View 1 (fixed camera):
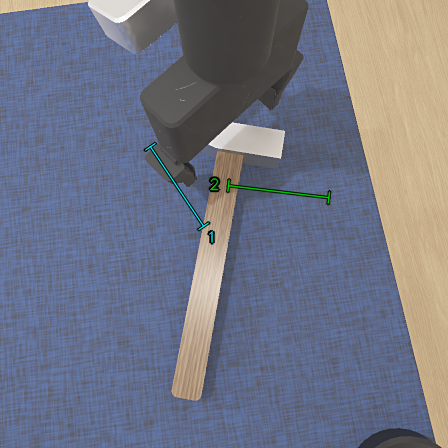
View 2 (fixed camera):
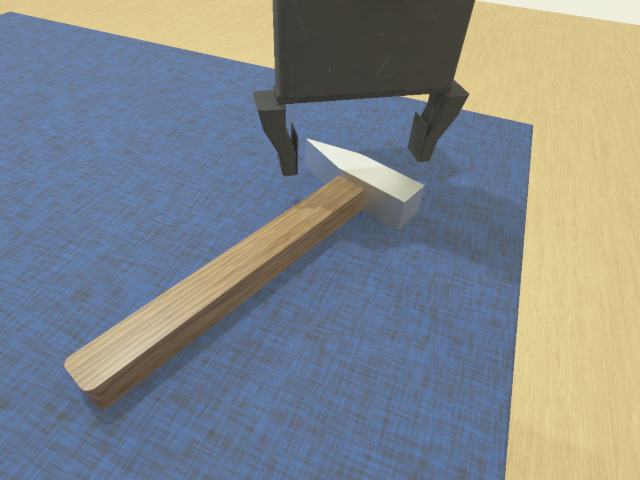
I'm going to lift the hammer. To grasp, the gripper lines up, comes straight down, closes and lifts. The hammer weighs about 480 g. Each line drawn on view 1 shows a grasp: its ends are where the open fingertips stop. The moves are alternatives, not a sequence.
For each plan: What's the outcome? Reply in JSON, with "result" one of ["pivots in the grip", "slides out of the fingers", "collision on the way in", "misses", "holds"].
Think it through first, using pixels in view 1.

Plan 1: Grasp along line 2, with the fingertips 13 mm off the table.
Open fingertips: (228, 185) and (328, 197)
Way in: a finger hits the hammer at (226, 194).
Answer: {"result": "collision on the way in"}

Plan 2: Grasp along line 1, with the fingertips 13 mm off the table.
Open fingertips: (150, 146) and (203, 226)
Way in: a finger hits the hammer at (213, 219).
Answer: {"result": "collision on the way in"}
